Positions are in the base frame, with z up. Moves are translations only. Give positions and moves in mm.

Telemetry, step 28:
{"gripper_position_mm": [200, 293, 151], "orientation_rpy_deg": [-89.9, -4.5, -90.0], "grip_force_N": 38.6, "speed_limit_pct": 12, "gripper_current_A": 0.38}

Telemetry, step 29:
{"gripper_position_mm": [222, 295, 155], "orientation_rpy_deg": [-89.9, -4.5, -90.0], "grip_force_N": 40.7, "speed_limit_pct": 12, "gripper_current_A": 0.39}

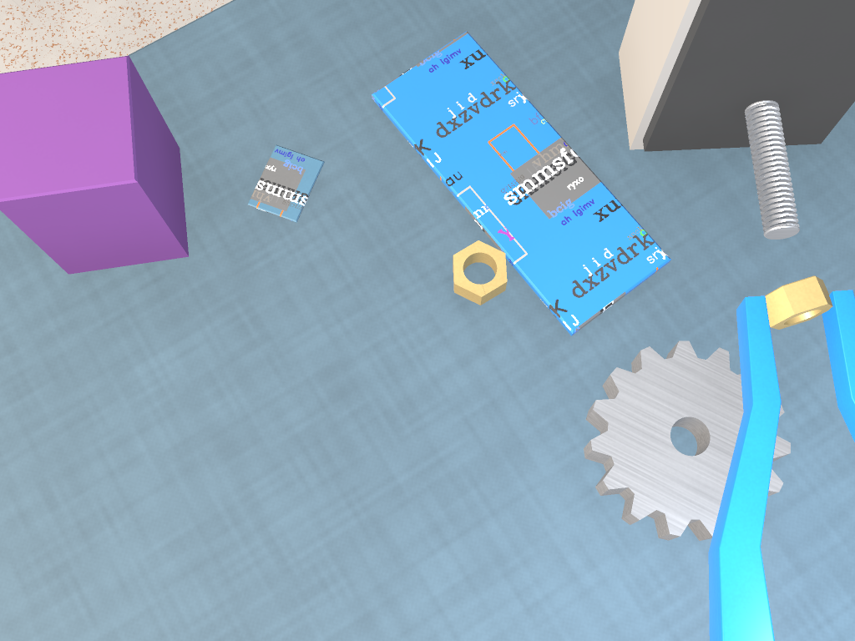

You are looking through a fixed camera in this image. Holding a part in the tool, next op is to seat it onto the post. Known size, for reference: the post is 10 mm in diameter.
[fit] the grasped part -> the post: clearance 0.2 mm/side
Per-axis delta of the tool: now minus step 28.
[22, 2, 4]
